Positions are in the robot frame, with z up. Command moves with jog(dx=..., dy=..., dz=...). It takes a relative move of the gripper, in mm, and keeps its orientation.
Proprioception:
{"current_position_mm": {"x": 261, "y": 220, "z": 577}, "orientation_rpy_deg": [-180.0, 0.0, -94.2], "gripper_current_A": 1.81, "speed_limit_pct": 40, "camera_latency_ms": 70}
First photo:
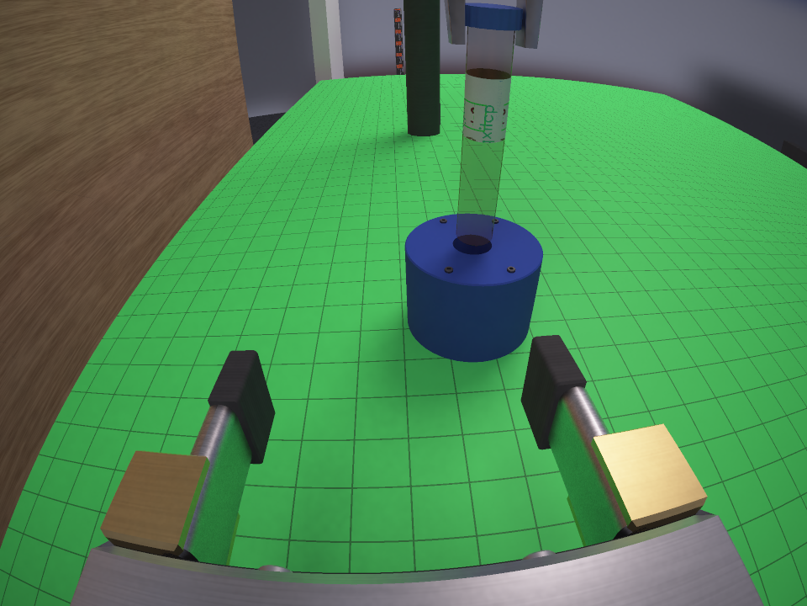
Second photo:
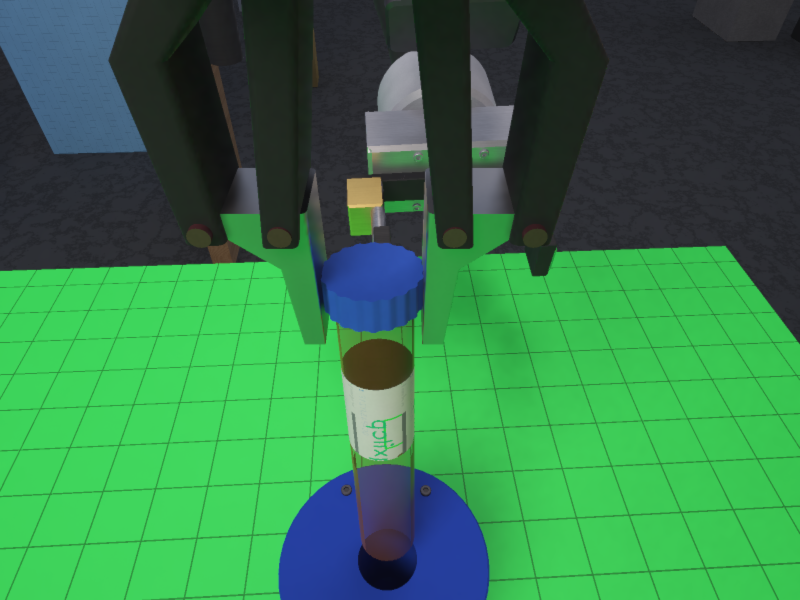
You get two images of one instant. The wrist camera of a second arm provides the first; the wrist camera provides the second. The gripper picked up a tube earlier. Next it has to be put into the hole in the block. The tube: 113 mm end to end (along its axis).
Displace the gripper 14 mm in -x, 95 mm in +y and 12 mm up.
jog(dx=-14, dy=95, dz=12)
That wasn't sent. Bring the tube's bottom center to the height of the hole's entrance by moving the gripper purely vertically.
jog(dx=0, dy=0, dz=-8)
